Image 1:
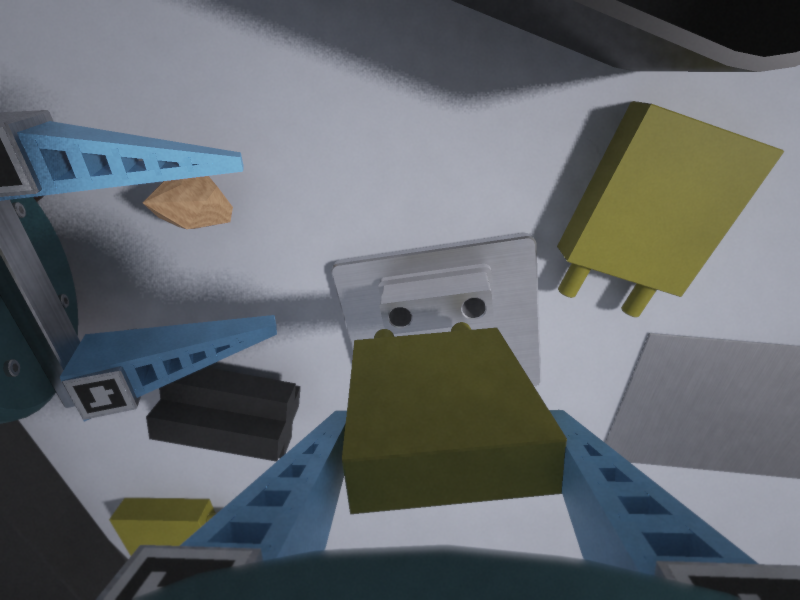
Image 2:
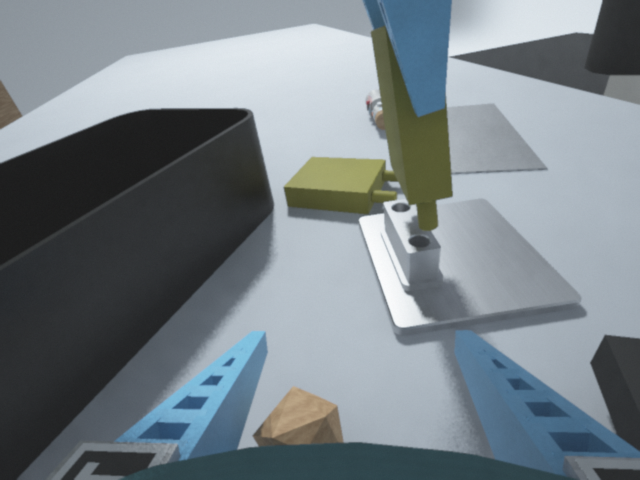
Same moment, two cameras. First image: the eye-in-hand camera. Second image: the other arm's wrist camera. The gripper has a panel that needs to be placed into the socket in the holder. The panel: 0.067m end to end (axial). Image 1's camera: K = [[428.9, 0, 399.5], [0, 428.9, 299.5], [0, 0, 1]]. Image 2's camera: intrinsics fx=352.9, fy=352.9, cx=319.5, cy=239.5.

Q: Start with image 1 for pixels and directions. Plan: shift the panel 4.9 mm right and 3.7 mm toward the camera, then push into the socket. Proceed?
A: No. Swing the panel's rear end 7° left and 7° away from the camera, pivoting on its tip. Twist it 6° counterclockwise, as seen from its rear end. Then make that move, and guide it straight in.
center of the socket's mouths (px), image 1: (436, 313)
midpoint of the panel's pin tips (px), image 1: (422, 334)
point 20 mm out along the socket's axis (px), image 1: (437, 344)
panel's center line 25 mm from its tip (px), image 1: (431, 371)
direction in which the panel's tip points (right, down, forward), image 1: [-0.05, -0.36, 0.93]
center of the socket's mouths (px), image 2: (409, 222)
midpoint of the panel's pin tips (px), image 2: (421, 212)
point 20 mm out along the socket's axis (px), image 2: (410, 180)
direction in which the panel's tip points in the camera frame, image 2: [0.24, 0.86, 0.46]
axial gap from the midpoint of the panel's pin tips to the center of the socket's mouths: 8.0 mm
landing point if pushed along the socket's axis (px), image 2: (420, 228)
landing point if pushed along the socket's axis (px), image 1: (422, 322)
